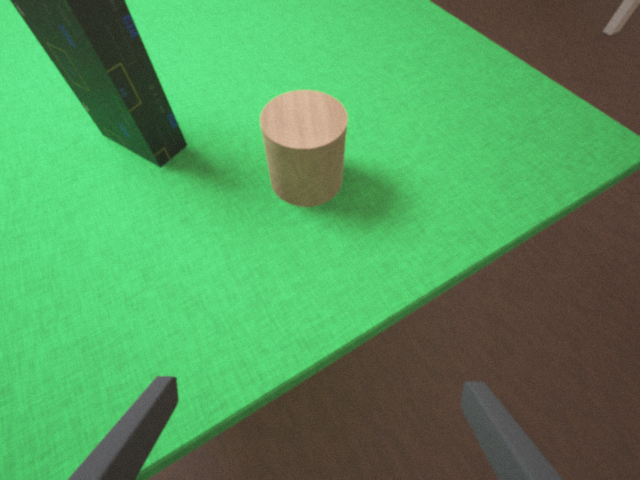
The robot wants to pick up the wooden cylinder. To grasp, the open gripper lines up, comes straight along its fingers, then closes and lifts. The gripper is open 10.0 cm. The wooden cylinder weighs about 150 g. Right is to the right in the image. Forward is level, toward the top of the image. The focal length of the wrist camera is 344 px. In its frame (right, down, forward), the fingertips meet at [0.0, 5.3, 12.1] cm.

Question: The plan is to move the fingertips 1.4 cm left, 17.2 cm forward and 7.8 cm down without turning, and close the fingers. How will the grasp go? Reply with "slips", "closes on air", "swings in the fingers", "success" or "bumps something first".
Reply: slips

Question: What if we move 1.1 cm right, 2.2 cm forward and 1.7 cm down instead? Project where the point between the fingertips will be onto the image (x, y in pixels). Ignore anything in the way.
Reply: [345, 341]

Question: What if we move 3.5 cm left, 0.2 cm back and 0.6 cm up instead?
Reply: [213, 394]
